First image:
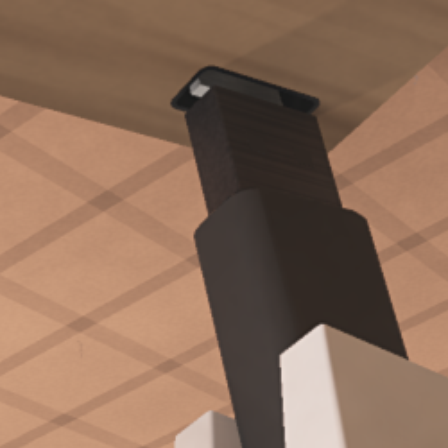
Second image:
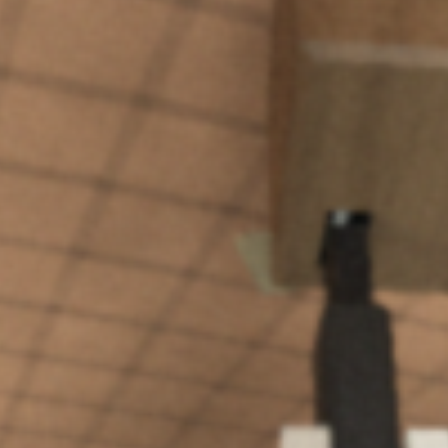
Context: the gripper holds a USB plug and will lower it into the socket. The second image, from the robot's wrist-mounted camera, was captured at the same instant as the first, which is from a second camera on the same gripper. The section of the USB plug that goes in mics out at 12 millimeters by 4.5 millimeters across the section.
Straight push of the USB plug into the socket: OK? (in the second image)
Yes. It's lined up and straight, so slide it straight in.
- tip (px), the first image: (250, 114)
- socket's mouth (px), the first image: (246, 103)
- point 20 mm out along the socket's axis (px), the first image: (295, 291)
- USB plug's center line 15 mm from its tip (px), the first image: (287, 253)
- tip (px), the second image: (344, 249)
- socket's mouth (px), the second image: (344, 240)
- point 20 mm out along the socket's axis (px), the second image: (351, 379)
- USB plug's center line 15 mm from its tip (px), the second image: (351, 351)
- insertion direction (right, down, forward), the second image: [0.03, -0.93, 0.37]
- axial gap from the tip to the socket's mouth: 1 mm
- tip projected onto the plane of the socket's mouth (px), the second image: (344, 241)
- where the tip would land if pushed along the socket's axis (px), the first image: (247, 103)

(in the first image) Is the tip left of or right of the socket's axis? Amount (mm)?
0 mm

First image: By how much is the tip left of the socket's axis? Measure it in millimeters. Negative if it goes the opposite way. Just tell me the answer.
0
